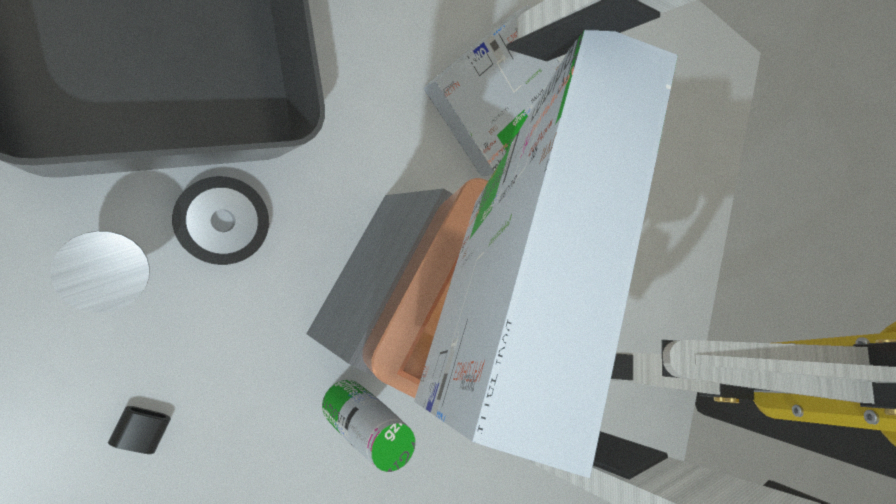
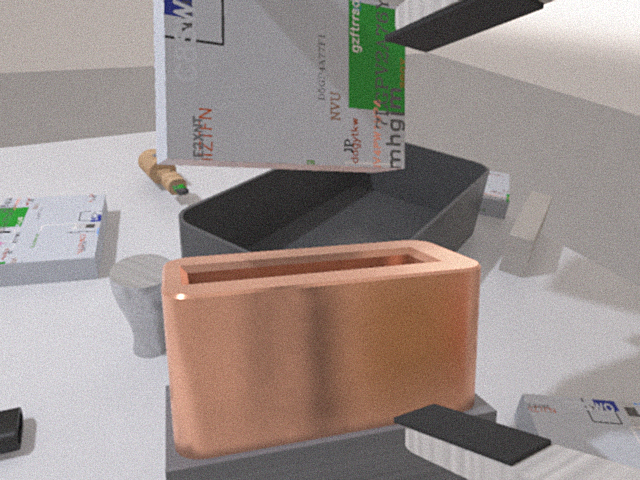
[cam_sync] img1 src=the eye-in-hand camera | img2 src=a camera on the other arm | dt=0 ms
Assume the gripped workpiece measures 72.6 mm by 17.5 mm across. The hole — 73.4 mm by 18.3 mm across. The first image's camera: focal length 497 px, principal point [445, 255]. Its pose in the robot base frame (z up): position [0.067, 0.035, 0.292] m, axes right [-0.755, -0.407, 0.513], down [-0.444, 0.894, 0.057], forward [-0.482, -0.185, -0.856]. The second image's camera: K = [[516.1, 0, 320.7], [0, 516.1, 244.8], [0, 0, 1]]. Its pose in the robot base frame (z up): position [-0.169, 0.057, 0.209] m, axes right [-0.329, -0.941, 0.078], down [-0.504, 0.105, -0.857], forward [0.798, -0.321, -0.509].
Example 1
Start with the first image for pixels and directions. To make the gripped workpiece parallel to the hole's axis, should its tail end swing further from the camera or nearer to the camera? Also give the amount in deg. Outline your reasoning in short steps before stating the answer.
If it were straight, the gripped workpiece would be seen about 17° from end-on
It's seen about 13° from end-on
Its tail end leans 17 - 13 = 4° nearer to the camera, so its leading end points further from the camera
Answer: Further, 4°
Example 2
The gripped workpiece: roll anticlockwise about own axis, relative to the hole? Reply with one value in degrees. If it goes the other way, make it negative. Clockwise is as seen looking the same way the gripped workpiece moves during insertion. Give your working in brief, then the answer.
Across its leading end, its midline runs from [446, 296] to [494, 312]
Matched to the hole, that would run from [447, 292] to [492, 316]
So it's rolled about 9° anticlockwise
Answer: 9
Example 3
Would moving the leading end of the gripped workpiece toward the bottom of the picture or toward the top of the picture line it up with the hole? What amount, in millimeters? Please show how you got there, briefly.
Leading end at [470, 304], hole at [465, 299]
Gap along the axis ≈ 29.2 mm
Pushed straight in, it lands at [449, 305]
Its miss has a component of 5.1 px toward the bottom of the picture
Scale that way ≈ 2.48 px/mm
Offset = 5.1 / 2.48 = 2.1 mm
Answer: Up, 2.1 mm
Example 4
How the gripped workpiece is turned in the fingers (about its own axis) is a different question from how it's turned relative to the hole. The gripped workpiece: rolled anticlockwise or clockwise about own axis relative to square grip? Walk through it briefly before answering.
Across its leading end, its midline runs from [446, 296] to [494, 312]
Square in the fingers, that would run from [445, 305] to [494, 303]
So it's rolled about 21° clockwise
Answer: Clockwise
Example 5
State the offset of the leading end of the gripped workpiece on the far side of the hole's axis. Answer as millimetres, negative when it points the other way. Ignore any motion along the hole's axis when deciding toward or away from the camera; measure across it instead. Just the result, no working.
-7.1
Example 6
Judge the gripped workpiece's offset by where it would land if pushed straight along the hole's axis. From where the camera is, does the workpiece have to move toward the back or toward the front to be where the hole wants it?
back
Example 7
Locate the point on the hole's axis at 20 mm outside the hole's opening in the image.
[481, 297]
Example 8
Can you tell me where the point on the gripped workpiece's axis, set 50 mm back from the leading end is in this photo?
[508, 277]
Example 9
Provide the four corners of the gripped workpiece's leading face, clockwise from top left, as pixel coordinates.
[475, 202], [520, 217], [464, 417], [413, 401]
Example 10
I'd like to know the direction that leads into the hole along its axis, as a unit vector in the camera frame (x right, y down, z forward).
[-0.24, 0.11, 0.96]
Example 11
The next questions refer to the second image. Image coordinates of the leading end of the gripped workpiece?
[287, 166]
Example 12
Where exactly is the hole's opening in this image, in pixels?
[311, 263]
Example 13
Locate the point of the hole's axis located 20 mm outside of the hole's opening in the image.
[309, 198]
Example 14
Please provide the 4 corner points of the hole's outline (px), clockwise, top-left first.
[186, 266], [408, 248], [434, 260], [188, 282]
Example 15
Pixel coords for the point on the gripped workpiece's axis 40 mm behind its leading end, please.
[286, 30]
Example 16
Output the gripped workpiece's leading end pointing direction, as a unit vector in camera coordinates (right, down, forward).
[0.00, 1.00, 0.06]
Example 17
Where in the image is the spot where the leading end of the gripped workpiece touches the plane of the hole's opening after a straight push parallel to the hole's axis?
[289, 261]
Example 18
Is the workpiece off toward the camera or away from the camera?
away from the camera
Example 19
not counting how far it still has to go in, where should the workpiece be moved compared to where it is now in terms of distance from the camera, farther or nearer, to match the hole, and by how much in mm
nearer, 3.4 mm
